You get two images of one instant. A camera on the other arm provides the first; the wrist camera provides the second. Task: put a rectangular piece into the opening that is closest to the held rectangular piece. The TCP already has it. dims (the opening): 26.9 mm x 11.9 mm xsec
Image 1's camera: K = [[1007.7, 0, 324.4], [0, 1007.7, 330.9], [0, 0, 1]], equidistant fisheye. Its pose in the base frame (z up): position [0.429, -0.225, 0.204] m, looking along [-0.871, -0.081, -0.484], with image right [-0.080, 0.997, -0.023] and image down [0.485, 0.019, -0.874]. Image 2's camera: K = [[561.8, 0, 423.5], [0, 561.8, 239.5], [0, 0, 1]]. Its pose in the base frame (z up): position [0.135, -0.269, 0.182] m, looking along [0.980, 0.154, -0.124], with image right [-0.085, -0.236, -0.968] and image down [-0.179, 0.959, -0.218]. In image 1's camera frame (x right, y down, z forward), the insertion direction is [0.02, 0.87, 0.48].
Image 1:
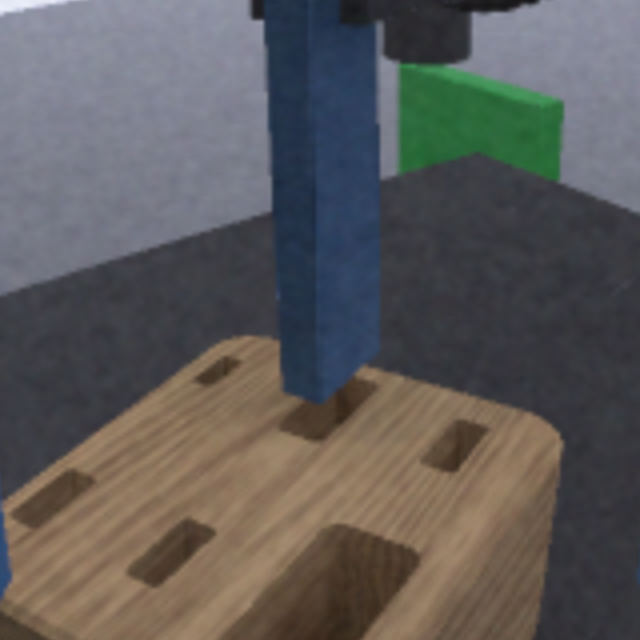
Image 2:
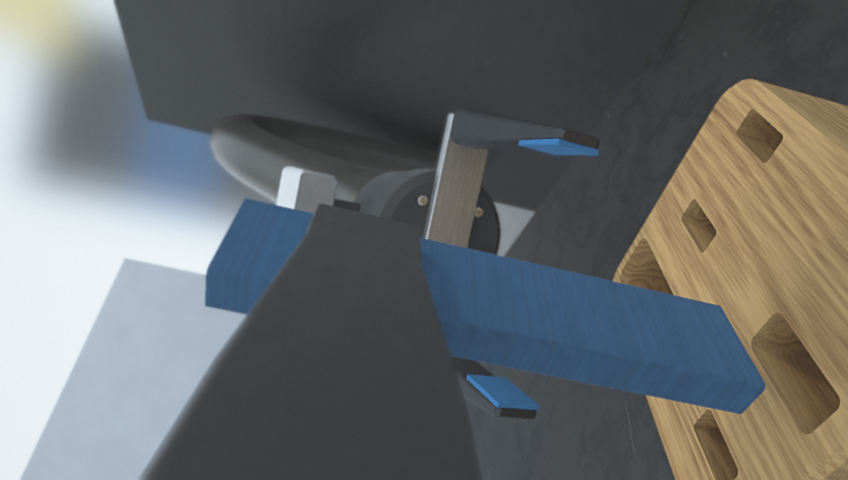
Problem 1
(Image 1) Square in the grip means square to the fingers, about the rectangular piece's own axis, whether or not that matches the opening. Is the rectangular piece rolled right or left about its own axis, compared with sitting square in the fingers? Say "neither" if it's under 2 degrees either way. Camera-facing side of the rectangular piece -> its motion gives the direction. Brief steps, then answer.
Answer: Across its tip, its midline runs from (311, 364) to (352, 376)
Square in the fingers, that would run from (310, 365) to (353, 374)
So it's rolled about 7° left
Final answer: left
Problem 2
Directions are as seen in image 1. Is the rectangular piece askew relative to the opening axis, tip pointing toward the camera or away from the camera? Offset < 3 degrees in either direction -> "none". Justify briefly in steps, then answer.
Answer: If it were straight, the rectangular piece would be seen about 59° from end-on
It's seen about 59° from end-on
Its tail end leans 59 - 59 = 0°
Final answer: none
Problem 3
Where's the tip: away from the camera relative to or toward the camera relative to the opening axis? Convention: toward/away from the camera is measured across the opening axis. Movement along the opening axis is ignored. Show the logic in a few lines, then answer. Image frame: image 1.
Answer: Image 1: tip at (332, 370), opening at (329, 406)
Image 2: tip at (728, 356), opening at (790, 369)
Let g be the gap along the axis, d the offset away from image 1's camera, and s the offset to the right in image 1
s ≈ 0.7 mm
In image 1 it looks 7.5 mm out along the axis: 0.84 g + 0.55 d = 7.5
In image 2 it looks 11.8 mm out along the axis: 0.75 g - 0.65 d + 0.1 s = 11.8
Solving: g = 11.8 mm, d = -4.4 mm
Final answer: toward
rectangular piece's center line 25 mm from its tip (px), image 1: (329, 262)
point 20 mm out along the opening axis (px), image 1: (327, 326)
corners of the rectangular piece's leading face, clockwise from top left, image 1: (279, 391), (341, 338), (381, 349), (321, 405)
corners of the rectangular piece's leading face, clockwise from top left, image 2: (719, 303), (767, 387), (739, 416), (696, 331)
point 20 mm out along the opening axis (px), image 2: (708, 352)
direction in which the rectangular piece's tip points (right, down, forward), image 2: [0.97, 0.22, 0.12]
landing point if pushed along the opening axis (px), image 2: (775, 366)
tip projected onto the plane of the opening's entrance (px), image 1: (333, 416)
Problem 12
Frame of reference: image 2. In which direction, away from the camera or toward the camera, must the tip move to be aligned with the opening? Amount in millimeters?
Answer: toward, 4.4 mm
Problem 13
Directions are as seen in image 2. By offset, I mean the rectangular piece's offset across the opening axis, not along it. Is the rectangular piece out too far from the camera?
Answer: Yes
